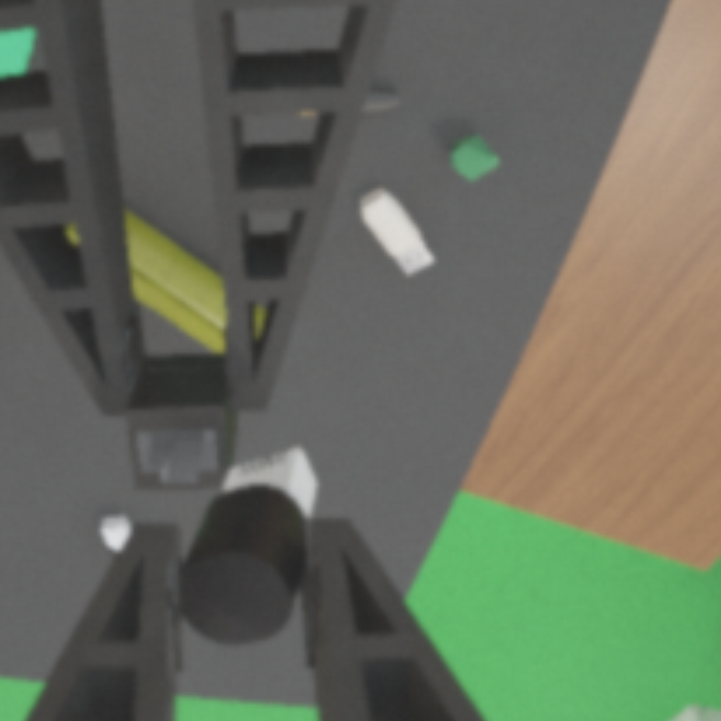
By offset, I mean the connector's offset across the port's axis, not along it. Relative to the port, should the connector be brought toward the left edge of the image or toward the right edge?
It should be brought toward the left edge.

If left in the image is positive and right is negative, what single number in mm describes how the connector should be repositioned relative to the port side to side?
+15.3 mm

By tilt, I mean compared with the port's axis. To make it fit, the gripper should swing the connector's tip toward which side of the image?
Left

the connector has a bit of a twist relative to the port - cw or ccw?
ccw

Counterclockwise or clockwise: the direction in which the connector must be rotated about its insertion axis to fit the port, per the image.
clockwise
